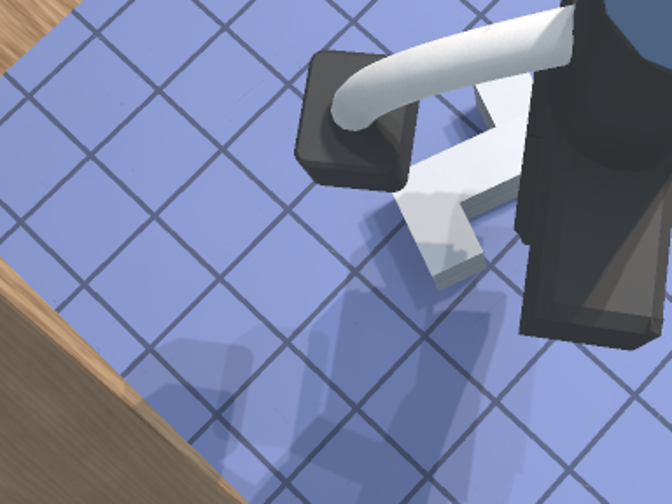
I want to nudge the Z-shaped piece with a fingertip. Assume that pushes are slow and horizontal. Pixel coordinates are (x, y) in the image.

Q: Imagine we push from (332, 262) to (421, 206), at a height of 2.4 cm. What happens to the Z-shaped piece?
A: It slides along with almost no turn.
